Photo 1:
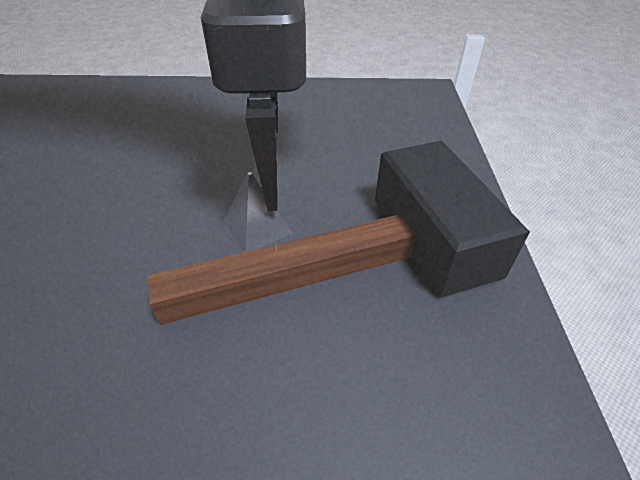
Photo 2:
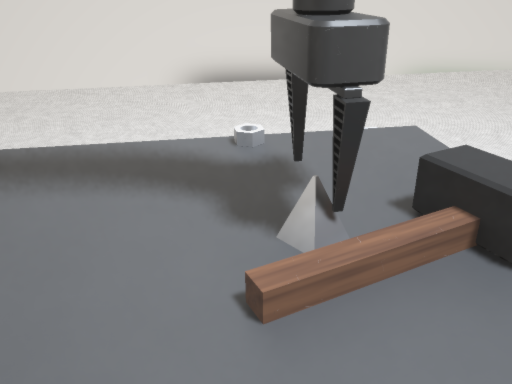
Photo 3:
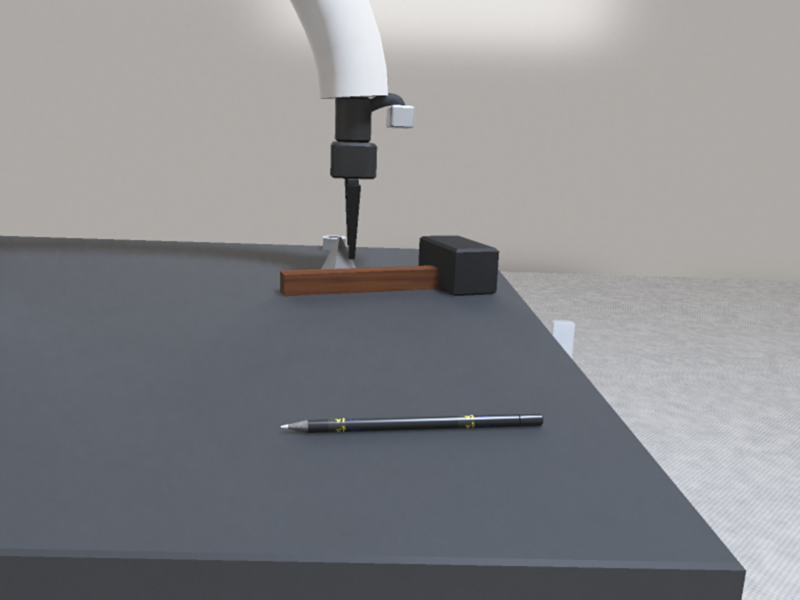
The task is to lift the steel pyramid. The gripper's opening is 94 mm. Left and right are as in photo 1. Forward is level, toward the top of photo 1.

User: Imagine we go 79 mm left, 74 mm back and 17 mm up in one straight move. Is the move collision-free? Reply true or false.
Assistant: true
